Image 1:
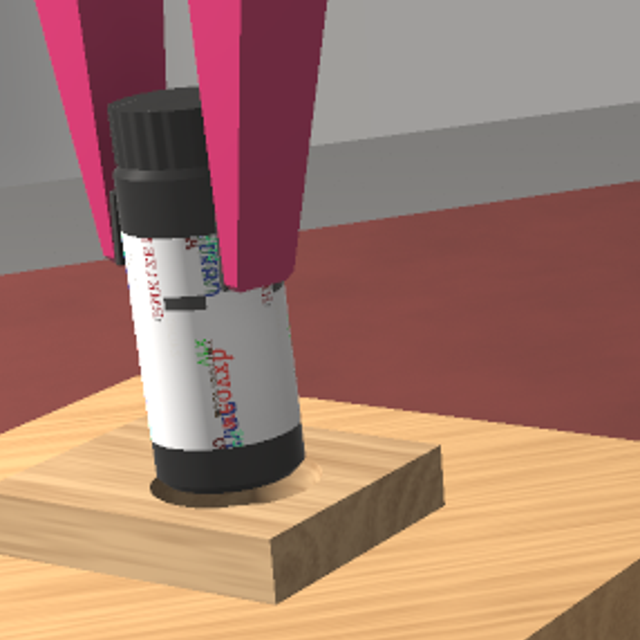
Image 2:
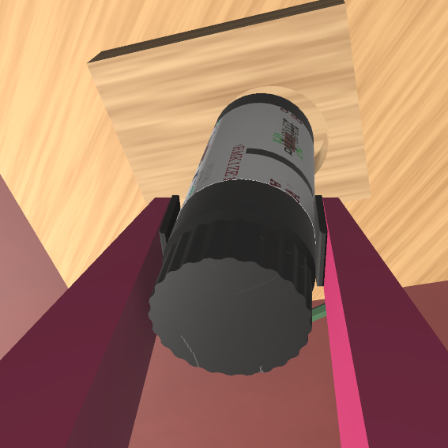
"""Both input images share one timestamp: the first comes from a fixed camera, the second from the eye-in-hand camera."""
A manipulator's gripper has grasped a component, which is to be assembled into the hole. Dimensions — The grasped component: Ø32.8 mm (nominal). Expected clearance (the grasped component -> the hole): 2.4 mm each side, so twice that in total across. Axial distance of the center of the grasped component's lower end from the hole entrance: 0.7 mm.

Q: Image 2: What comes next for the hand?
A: Move the component 3 mm right. Then guide it straight in.
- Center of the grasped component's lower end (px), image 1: [232, 472]
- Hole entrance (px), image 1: [236, 479]
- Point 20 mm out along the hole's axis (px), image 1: [227, 391]
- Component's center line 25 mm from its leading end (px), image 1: [217, 362]
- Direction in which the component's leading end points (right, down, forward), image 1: [0.08, 0.95, 0.31]
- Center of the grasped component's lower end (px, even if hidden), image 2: [263, 139]
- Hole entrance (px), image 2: [272, 142]
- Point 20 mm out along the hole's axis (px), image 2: [270, 170]
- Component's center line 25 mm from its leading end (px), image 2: [257, 176]
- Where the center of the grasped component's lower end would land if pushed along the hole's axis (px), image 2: [263, 138]
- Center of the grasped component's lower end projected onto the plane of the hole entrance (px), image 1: [232, 475]

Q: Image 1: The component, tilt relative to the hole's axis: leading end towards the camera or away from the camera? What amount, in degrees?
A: 1 degree towards

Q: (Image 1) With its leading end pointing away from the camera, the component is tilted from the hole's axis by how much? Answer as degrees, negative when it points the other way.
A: -1
